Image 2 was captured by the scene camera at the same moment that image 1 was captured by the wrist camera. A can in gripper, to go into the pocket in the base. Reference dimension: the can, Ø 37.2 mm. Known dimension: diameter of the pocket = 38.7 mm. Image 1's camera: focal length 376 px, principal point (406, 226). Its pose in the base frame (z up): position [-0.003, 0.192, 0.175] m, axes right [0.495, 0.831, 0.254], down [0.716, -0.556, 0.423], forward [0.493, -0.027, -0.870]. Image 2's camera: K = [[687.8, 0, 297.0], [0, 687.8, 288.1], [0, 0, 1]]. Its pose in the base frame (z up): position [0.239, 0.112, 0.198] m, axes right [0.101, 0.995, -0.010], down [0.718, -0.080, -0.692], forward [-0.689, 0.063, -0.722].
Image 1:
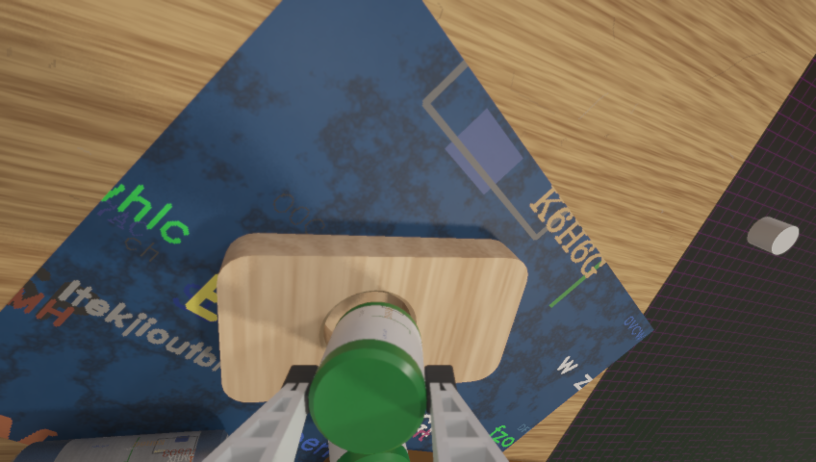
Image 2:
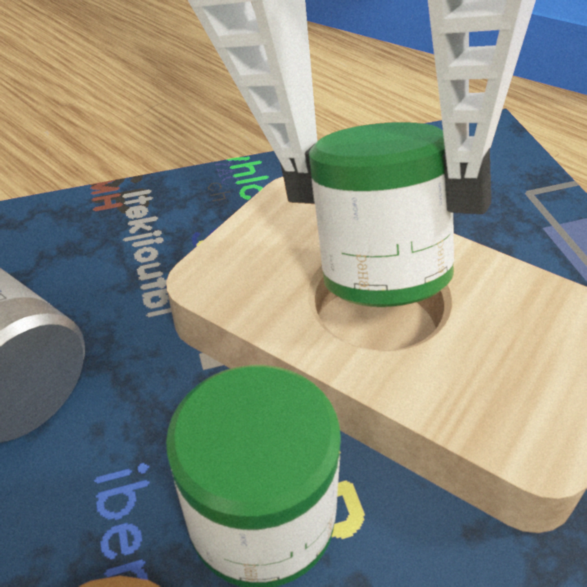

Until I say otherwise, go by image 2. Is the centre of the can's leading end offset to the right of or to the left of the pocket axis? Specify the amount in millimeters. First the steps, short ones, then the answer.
Leading end at (388, 279), pocket at (379, 295)
Gap along the axis ≈ 7.1 mm
Pushed straight in, it lands at (386, 296)
Its miss has a component of 7.0 px to the right
Scale that way ≈ 3.39 px/mm
Offset = 7.0 / 3.39 = 2.1 mm
Answer: 2.1 mm right
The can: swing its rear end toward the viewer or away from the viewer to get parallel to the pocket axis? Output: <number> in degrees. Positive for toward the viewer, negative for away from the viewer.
+19
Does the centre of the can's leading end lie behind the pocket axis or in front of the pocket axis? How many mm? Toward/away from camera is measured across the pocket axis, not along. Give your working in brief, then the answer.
Image 2: leading end at (388, 279), pocket at (379, 295)
Image 1: leading end at (377, 341), pocket at (369, 331)
Let g be the gap along the axis, d the offset away from image 2's camera, and s the offset to the right in image 2
s ≈ 2.1 mm
In image 2 it looks 4.6 mm out along the axis: 0.69 g + 0.72 d - 0.01 s = 4.6
In image 1 it looks 4.8 mm out along the axis: 0.67 g - 0.74 d - 0.09 s = 4.8
Solving: g = 7.1 mm, d = -0.3 mm
Answer: 0.3 mm in front
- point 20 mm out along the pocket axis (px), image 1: (378, 365)
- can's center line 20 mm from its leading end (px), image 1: (373, 368)
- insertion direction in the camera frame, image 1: [-0.25, -0.42, 0.87]
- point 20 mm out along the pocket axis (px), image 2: (385, 245)
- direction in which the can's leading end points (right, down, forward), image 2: [0.12, 0.89, 0.44]
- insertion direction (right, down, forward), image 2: [0.01, 0.69, 0.72]
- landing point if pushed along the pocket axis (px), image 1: (374, 330)
